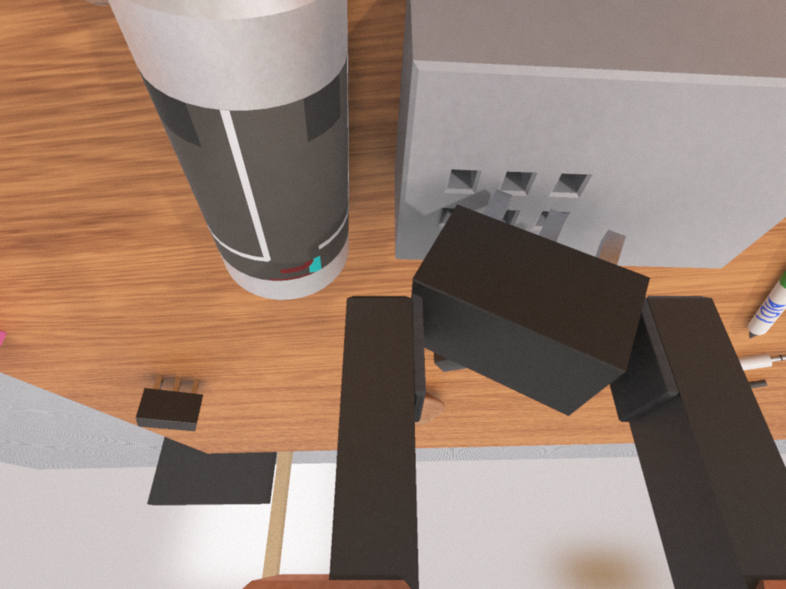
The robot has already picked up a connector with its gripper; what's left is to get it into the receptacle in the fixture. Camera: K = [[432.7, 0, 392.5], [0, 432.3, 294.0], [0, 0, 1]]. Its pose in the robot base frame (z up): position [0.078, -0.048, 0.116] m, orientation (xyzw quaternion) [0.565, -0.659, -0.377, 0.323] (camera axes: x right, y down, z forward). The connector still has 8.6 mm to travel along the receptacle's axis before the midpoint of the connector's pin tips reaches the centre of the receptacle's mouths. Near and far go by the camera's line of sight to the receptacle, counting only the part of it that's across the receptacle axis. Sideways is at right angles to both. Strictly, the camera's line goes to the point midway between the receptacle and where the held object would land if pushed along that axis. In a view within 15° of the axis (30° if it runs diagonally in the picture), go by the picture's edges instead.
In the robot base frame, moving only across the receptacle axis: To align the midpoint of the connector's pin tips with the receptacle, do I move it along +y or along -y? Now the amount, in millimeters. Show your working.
Move right ≈ -6.8 mm, along [0.23, -0.97, 0.00]
Move to the far side ≈ -4.0 mm, along [-0.97, -0.23, 0.00]
y: -6.8 × -0.97 + -4.0 × -0.23 = 7.5 mm
=> 7.5 mm +y
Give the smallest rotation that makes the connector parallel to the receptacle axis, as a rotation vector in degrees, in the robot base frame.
[27, -5, 0]
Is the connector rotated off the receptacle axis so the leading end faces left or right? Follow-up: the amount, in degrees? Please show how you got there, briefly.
Leading end at [547, 235]
30 mm back along its center line: [500, 343]
If it were straight, that would be at [576, 361]
The difference has a component of 70.3 px left
At about 5.49 px/mm, that's 70.3 / 5.49 = 12.8 mm
Its tail end leans asin(12.8 / 30) = 25° that way, so its leading end points right
=> 25 deg right
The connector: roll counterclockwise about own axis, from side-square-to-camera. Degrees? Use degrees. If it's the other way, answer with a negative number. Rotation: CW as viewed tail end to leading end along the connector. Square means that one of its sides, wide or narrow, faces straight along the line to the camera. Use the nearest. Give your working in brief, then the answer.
Across its leading end, its midline runs from [489, 213] to [609, 258]
Square to the camera, that would run from [489, 214] to [610, 257]
So it's rolled about 2° clockwise
=> -2
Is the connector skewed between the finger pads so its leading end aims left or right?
right
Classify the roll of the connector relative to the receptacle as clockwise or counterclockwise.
counterclockwise
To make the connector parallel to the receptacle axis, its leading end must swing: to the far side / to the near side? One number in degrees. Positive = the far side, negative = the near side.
-12
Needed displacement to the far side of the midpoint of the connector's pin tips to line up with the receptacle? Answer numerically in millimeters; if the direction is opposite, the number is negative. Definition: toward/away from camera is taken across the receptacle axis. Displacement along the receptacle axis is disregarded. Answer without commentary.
-4.0
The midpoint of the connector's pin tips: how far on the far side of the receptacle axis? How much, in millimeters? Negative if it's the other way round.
4.0
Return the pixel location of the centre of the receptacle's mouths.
[508, 202]
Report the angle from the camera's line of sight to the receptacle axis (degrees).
49
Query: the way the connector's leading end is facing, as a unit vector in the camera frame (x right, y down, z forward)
[0.47, -0.76, 0.46]
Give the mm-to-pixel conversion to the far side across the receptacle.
2.8
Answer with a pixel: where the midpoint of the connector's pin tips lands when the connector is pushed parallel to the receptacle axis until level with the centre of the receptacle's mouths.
[540, 206]
